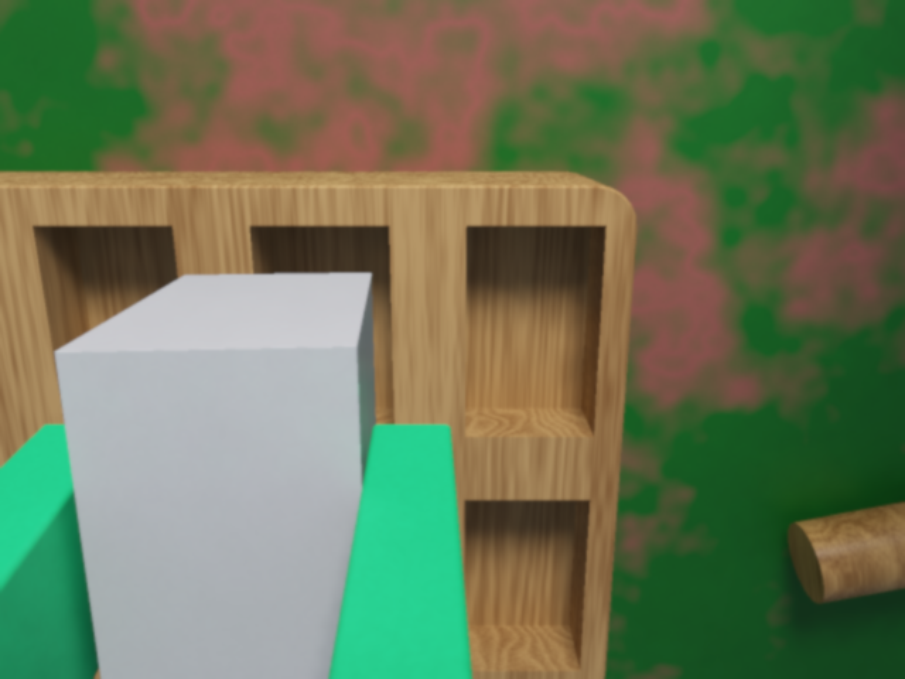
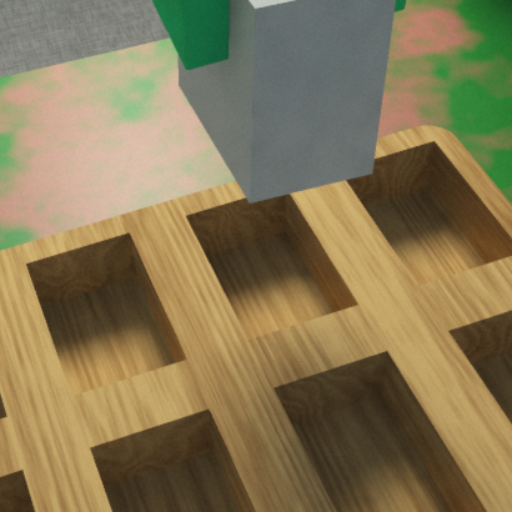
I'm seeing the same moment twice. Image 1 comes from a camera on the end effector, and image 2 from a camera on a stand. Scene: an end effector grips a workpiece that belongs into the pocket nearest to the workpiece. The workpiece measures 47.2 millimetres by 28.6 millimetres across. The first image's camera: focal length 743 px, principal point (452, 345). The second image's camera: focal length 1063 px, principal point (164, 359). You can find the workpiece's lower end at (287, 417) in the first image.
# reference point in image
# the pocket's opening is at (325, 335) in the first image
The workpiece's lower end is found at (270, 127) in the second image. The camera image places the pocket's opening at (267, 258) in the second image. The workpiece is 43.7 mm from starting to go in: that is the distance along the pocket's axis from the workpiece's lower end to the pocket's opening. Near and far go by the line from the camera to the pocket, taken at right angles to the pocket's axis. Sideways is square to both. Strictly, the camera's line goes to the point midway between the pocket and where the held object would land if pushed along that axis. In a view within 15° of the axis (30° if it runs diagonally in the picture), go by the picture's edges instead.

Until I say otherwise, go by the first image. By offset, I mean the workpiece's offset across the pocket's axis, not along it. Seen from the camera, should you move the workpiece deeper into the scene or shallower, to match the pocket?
Shallower
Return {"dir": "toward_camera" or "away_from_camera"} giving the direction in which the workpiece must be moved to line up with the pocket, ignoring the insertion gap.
{"dir": "toward_camera"}
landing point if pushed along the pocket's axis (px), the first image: (330, 341)
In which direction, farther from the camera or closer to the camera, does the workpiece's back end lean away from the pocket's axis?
closer
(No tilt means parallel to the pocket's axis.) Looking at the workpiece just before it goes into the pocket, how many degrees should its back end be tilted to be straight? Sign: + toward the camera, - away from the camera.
-3.9°
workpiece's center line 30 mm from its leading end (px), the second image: (275, 7)
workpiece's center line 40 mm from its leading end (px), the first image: (237, 542)
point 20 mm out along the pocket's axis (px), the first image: (308, 364)
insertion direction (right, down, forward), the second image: [0.09, 0.63, 0.77]
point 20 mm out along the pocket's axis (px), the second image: (266, 201)
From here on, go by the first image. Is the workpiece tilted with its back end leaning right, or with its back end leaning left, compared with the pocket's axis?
right
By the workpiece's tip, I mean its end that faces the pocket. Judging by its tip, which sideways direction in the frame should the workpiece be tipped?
Right
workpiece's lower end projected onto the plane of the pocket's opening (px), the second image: (273, 260)
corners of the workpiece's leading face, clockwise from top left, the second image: (178, 85), (288, 62), (372, 173), (249, 203)
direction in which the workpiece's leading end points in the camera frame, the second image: [0.04, 0.67, 0.74]
